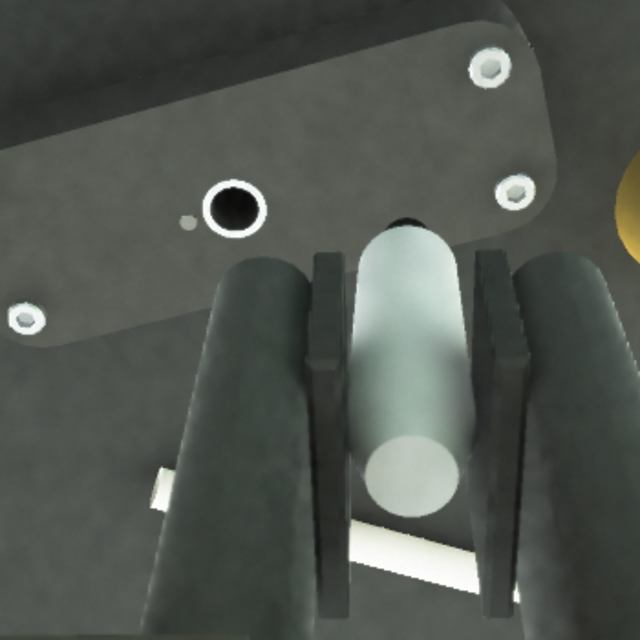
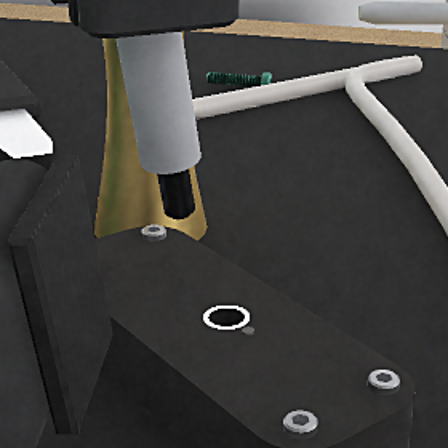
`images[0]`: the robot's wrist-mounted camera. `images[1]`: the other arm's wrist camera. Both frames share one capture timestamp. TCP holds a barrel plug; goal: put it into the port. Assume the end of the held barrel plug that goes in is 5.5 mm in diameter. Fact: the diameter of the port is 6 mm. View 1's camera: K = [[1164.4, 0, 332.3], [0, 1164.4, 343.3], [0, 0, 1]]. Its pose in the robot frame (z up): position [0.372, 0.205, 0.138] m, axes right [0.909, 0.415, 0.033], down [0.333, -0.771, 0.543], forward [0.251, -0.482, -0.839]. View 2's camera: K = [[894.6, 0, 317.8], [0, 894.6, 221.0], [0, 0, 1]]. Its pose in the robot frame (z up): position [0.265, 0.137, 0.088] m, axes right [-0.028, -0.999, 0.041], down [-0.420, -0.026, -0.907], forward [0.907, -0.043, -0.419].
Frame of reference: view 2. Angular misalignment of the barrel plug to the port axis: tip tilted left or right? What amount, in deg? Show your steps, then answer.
Tip at (180, 213)
30 mm back along its center line: (152, 53)
If it were straight, that would be at (176, 44)
The difference has a component of 23.4 px left
At about 6.36 px/mm, that's 23.4 / 6.36 = 3.7 mm
Its tail end leans asin(3.7 / 30) = 7° that way, so its tip points right
=> Right, 7 degrees
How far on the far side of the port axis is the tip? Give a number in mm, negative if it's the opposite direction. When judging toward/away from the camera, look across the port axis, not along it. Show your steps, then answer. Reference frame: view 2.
View 2: tip at (180, 213), port at (226, 317)
View 1: tip at (406, 238), port at (234, 209)
Let g be the gap along the axis, d the offset away from view 2's camera, and s the offset to the right in view 2
s ≈ -7.5 mm
In view 2 it looks 18.2 mm out along the axis: 0.86 g + 0.51 d + 0.02 s = 18.2
In view 1 it looks 19.4 mm across the axis (right is positive): 0.98 d - 0.21 s = 19.4
Solving: g = 10.6 mm, d = 18.2 mm
=> 18.2
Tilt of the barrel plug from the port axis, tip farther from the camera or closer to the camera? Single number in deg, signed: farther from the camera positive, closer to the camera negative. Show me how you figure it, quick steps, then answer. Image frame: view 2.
If it were straight, the barrel plug would be seen about 66° from end-on
It's seen about 58° from end-on
Its tail end leans 66 - 58 = 8° closer to the camera, so its tip points farther from the camera
=> 8
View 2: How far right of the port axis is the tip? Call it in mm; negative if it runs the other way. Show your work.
Tip at (180, 213), port at (226, 317)
Gap along the axis ≈ 10.4 mm
Pushed straight in, it lands at (181, 266)
Its miss has a component of 44.0 px left
Scale that way ≈ 5.87 px/mm
Offset = 44.0 / 5.87 = 7.5 mm
=> -7.5
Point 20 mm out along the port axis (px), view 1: (227, 294)
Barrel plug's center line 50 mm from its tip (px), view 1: (411, 458)
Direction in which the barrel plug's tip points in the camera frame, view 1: [0.05, -0.40, 0.91]
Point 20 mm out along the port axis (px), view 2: (226, 205)
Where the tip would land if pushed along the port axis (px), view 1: (399, 198)
